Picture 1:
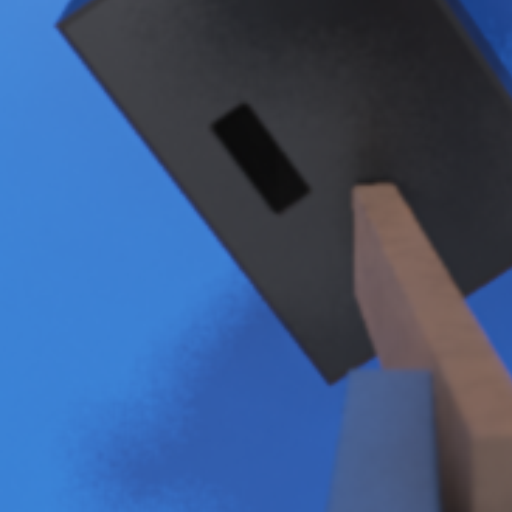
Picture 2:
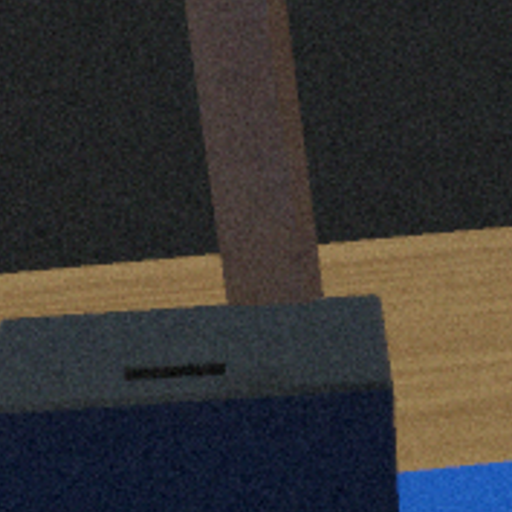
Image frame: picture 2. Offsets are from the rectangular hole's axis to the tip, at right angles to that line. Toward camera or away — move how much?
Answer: 6.1 mm toward the camera.
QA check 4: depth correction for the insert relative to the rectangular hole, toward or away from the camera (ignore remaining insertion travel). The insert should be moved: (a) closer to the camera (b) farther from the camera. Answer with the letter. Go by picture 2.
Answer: a
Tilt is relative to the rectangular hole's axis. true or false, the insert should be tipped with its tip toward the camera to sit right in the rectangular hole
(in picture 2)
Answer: false
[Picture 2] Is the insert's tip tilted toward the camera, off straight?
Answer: Yes.
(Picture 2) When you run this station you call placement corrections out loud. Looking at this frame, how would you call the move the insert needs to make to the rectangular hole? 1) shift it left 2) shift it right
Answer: 1
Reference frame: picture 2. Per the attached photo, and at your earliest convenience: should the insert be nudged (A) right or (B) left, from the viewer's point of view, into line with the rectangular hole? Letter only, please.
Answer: B
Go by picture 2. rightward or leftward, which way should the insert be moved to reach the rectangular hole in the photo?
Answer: leftward
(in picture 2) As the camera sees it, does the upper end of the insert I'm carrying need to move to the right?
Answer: Yes
